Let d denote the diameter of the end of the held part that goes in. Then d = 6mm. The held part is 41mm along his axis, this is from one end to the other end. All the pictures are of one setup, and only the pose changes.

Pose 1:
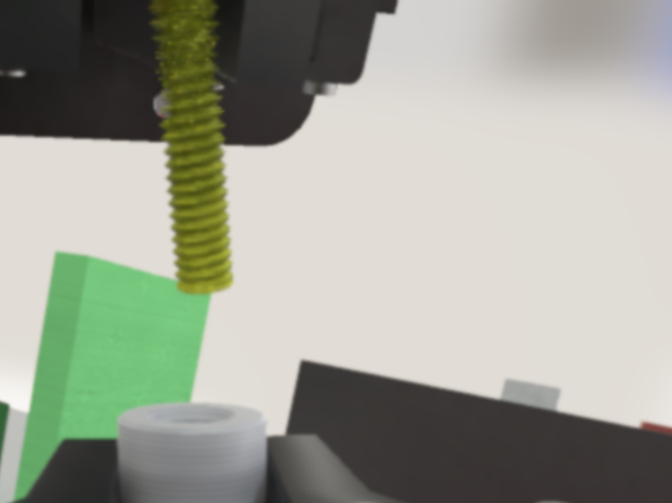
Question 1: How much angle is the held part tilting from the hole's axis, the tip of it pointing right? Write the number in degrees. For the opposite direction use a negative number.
4
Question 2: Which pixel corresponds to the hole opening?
[191, 414]

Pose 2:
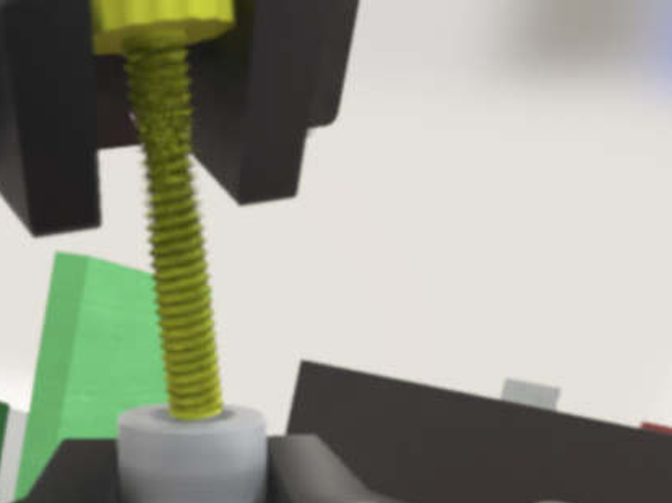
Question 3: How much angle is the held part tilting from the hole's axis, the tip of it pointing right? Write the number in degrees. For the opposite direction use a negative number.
6
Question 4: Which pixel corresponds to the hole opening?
[191, 414]
